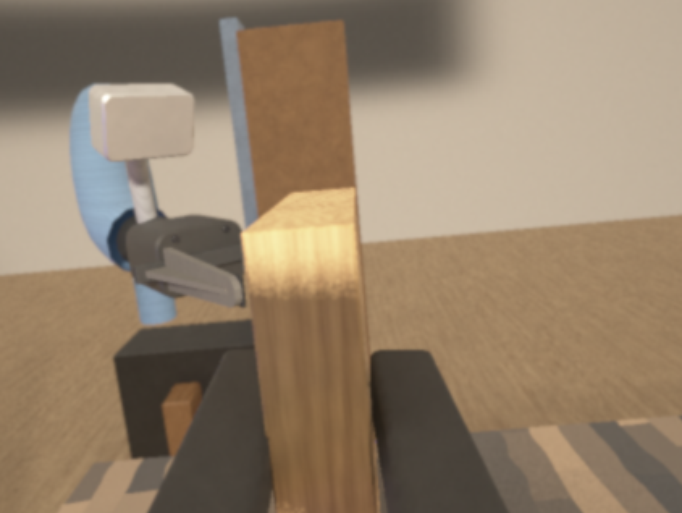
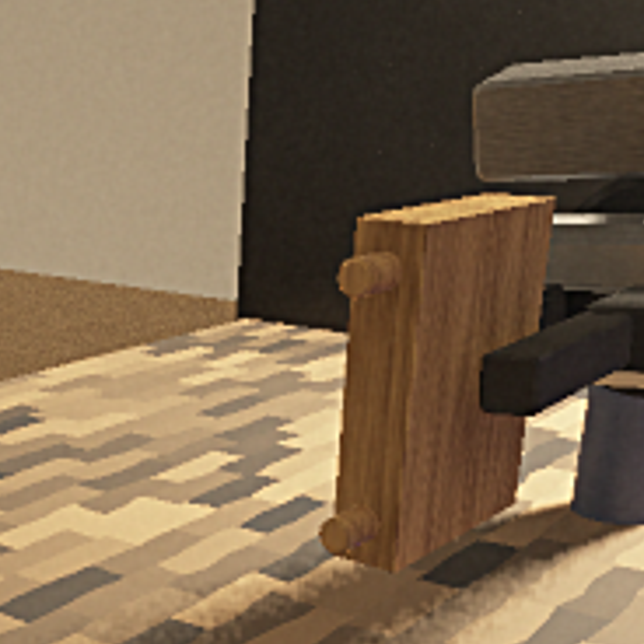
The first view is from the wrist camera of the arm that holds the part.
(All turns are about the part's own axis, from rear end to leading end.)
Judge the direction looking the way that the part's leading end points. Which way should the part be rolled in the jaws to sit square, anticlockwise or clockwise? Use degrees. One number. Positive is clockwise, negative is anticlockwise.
5
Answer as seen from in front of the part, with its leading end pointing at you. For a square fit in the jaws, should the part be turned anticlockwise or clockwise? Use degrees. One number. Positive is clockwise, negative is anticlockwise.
-5
